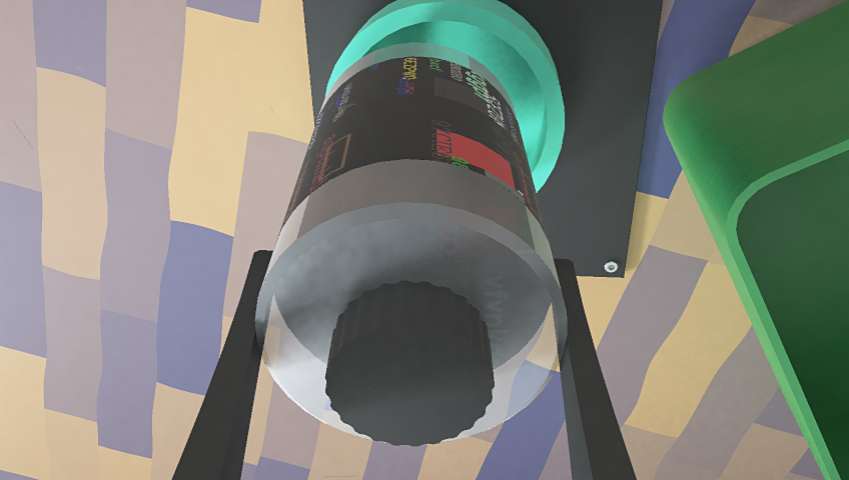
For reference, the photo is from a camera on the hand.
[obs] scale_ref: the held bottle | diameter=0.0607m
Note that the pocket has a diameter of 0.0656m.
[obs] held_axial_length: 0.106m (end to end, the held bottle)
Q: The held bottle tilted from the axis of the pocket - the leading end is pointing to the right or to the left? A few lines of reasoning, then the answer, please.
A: Leading end at [418, 139]
50 mm back along its center line: [415, 224]
If it were straight, that would be at [396, 214]
The difference has a component of 20.3 px to the right
At about 4.1 px/mm, that's 20.3 / 4.1 = 5.0 mm
Its rear end leans asin(5.0 / 50) = 6° that way, so its leading end points to the left
Answer: Left
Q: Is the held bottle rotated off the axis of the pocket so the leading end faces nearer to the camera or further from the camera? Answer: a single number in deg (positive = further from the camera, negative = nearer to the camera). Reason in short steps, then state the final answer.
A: If it were straight, the held bottle would be seen about 22° from end-on
It's seen about 25° from end-on
Its rear end leans 25 - 22 = 3° further from the camera, so its leading end points nearer to the camera
Answer: -3
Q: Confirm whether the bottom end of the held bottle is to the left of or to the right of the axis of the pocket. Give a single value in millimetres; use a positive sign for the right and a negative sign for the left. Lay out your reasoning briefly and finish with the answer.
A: Leading end at [418, 139], pocket at [442, 126]
Gap along the axis ≈ 11.0 mm
Pushed straight in, it lands at [421, 126]
Its miss has a component of 20.1 px to the left
Scale that way ≈ 3.16 px/mm
Offset = 20.1 / 3.16 = 6.4 mm
Answer: -6.4
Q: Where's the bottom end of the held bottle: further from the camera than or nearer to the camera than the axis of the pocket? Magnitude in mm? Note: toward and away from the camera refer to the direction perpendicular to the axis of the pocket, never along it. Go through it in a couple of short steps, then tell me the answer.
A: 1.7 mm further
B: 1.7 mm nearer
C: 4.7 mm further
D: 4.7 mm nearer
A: Leading end at [418, 139], pocket at [442, 126]
Gap along the axis ≈ 11.0 mm
Pushed straight in, it lands at [421, 126]
Its miss has a component of 5.0 px further from the camera
Scale that way ≈ 2.99 px/mm
Offset = 5.0 / 2.99 = 1.7 mm
Answer: A
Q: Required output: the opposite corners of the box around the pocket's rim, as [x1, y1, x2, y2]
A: [340, 21, 547, 218]
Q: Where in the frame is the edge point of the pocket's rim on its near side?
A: [468, 24]
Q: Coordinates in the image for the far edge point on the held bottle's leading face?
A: [399, 217]
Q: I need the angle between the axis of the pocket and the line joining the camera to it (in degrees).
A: 21°
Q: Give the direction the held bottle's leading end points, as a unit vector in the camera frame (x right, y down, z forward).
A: [0.01, -0.54, 0.84]
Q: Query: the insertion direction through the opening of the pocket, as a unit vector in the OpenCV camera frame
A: [0.10, -0.49, 0.87]
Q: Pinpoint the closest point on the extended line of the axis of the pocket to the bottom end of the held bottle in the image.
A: [439, 139]
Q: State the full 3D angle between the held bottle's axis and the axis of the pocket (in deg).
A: 6°
